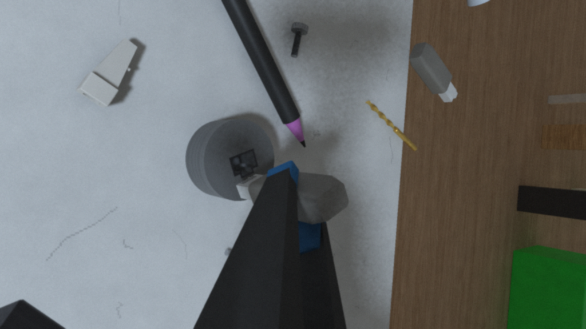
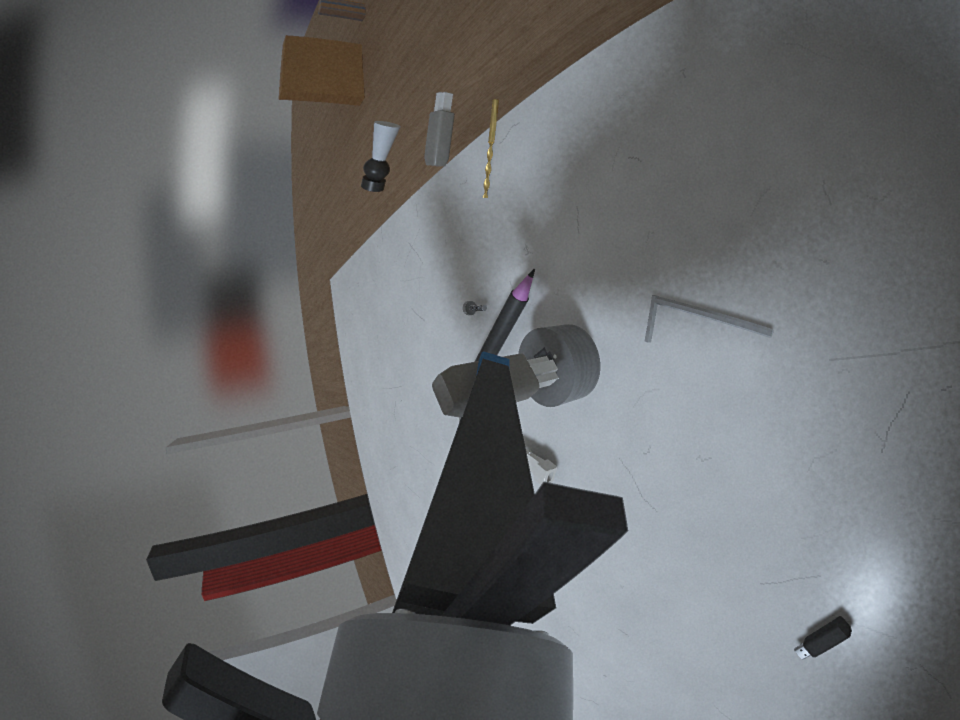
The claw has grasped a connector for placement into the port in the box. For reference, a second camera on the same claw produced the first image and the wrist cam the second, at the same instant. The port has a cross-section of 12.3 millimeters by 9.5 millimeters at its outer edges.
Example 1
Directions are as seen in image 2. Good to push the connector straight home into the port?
Not yet. Twist the connector 5° clockwise, as seen from its tail end. Move the connector 3.2 mm up in the image and 10.3 mm away from the camera. Then push it straight in.

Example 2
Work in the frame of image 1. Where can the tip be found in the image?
(248, 185)

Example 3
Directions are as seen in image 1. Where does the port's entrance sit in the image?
(244, 162)

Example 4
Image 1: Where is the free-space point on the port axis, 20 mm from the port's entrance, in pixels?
(268, 164)

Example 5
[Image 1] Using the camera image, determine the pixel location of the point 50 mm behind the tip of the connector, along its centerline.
(321, 199)

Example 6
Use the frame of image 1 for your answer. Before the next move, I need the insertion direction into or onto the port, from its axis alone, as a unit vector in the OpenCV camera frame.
[-0.63, -0.07, 0.78]

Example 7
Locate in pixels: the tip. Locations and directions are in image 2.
(549, 370)

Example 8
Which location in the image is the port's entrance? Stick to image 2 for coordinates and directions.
(545, 364)

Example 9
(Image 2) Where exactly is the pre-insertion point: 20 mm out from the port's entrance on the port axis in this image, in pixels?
(513, 371)

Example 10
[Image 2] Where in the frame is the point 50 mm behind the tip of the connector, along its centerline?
(456, 391)

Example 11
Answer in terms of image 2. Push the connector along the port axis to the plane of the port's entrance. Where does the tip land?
(561, 367)

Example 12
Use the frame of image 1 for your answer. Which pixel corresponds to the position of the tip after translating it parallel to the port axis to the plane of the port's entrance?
(238, 184)

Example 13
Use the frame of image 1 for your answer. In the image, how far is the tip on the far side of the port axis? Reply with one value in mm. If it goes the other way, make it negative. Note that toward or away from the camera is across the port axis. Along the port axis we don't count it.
-1.2

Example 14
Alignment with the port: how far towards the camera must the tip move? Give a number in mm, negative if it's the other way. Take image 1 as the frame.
-1.2
